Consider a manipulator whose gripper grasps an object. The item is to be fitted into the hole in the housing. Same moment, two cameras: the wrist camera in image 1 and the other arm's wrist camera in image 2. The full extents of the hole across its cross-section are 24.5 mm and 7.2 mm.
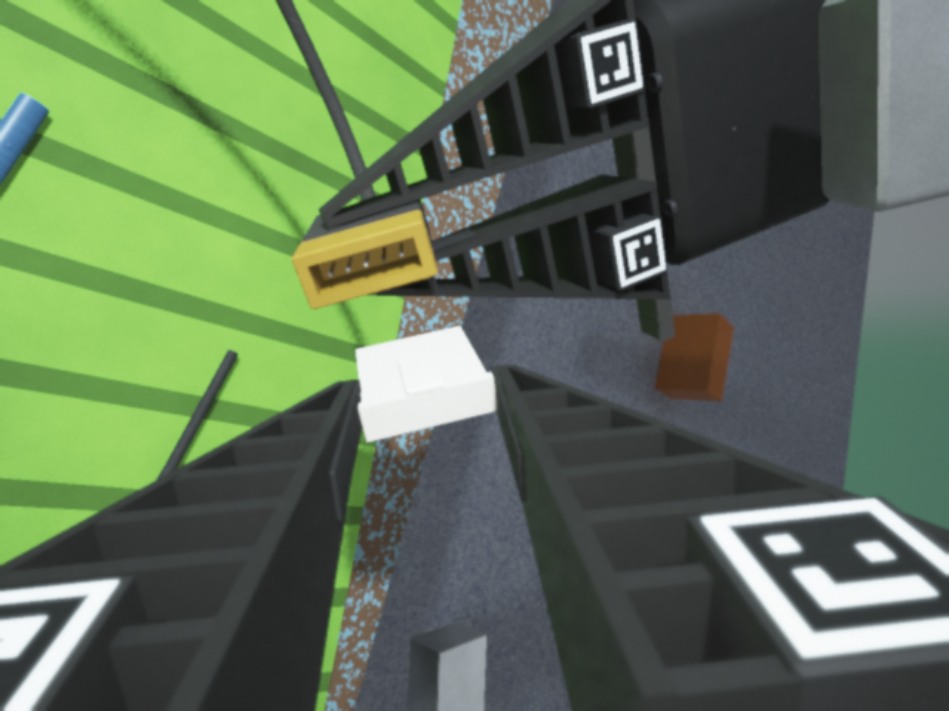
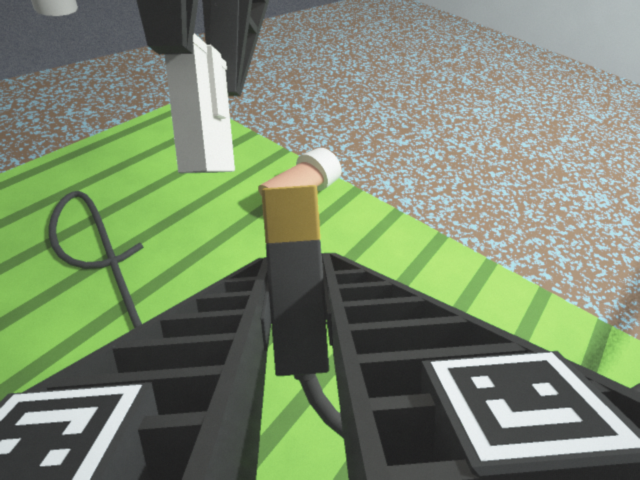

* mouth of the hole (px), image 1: (365, 266)
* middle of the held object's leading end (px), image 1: (411, 350)
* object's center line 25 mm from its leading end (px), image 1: (426, 398)
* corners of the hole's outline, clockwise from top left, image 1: (307, 266), (413, 236), (422, 267), (318, 296)
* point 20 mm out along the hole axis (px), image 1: (360, 295)
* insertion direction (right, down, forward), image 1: [-0.11, -0.41, 0.91]
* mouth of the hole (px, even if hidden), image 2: (291, 190)
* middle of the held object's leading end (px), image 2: (209, 172)
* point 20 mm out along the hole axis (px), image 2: (285, 115)
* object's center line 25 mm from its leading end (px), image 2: (198, 69)
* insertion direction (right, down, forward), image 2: [0.07, 1.00, 0.05]
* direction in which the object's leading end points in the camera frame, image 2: [0.07, 0.99, 0.16]
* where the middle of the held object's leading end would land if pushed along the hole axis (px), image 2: (211, 194)
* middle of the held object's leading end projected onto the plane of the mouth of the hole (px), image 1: (410, 340)
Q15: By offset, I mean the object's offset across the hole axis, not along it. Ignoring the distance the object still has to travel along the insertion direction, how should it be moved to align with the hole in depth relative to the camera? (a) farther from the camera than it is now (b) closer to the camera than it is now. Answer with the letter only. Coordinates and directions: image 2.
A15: a
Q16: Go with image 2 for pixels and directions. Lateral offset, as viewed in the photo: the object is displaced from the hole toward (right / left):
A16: Left
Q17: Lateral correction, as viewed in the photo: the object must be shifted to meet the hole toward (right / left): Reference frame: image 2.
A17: Right
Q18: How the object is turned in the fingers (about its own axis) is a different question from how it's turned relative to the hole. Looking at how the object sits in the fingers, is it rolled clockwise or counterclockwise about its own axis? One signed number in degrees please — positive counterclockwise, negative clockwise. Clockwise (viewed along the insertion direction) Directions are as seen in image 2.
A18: 5
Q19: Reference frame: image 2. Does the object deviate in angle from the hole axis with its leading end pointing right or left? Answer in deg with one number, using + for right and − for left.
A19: 1
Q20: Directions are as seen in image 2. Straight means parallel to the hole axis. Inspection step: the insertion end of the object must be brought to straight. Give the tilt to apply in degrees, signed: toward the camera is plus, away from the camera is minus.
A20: 6°
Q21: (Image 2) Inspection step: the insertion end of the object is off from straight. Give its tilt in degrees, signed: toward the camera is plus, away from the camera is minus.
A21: -6°
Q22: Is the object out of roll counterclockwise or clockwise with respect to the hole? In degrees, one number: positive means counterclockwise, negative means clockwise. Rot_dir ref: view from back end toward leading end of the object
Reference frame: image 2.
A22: -6
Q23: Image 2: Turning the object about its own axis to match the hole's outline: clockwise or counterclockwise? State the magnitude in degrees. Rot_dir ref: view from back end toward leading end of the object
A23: counterclockwise, 6°
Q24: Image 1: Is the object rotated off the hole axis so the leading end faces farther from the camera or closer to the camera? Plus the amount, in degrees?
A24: farther, 2°
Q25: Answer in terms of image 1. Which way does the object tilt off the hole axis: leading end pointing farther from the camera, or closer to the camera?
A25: farther
